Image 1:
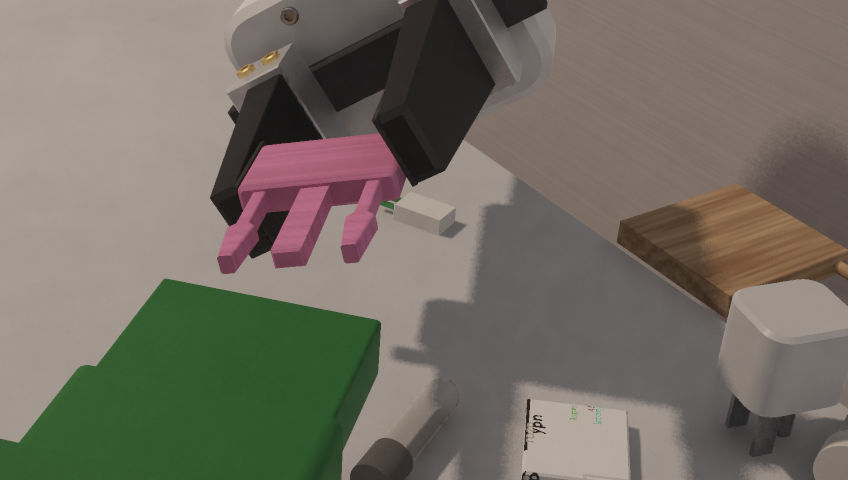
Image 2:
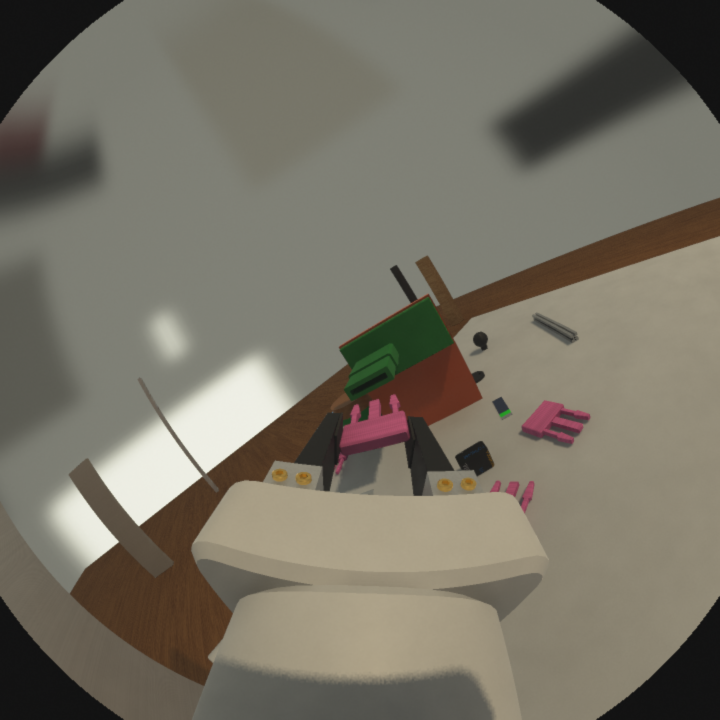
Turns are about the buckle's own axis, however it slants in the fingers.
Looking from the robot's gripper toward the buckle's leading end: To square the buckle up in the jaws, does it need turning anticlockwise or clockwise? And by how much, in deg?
clockwise, 20°

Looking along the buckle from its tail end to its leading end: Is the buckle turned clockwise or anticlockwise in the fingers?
anticlockwise

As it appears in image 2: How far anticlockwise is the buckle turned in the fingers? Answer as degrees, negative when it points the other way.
+20

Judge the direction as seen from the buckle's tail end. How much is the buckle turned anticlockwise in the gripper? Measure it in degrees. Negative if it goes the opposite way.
+20
